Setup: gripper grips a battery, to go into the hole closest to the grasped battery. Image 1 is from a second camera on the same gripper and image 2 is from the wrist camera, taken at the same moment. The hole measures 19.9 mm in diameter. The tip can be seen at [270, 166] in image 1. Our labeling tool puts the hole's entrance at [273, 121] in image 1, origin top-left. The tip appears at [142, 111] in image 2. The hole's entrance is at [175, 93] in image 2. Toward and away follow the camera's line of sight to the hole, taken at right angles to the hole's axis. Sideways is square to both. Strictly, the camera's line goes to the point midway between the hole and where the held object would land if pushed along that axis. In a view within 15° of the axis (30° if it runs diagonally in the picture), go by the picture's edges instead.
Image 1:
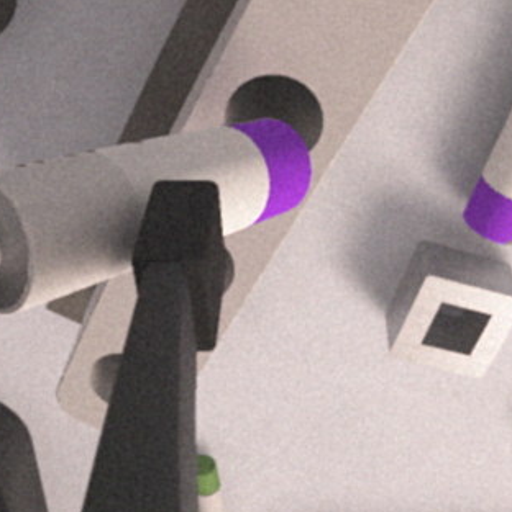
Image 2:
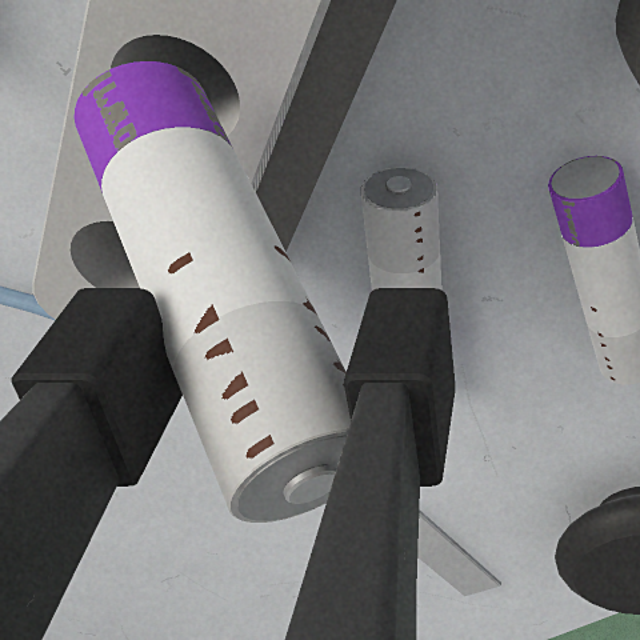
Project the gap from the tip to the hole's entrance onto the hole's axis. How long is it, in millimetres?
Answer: 12 mm

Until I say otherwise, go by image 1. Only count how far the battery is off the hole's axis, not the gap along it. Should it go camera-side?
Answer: Yes.

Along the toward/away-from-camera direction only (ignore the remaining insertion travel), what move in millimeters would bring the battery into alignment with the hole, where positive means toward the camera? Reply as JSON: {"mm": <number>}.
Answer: {"mm": 4}

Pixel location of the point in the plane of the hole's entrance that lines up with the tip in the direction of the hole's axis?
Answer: [273, 139]

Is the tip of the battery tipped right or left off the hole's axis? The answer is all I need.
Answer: Right

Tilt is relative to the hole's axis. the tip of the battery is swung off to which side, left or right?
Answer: right

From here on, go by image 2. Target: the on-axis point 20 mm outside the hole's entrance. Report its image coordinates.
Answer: [132, 164]

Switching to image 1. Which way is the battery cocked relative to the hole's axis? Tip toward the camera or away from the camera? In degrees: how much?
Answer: Away, 12°

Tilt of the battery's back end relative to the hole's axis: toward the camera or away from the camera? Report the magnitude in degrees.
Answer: Toward, 12°

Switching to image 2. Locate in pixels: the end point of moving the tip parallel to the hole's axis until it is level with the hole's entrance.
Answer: [168, 70]

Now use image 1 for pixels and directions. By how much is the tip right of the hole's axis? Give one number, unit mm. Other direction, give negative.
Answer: 0

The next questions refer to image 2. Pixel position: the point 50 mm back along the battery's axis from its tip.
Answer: [263, 377]

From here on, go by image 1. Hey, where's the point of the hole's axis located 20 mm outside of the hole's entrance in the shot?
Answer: [267, 165]

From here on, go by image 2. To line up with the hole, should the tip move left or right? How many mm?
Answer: Right, 3 mm

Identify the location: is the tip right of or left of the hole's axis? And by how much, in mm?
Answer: Left, 3 mm
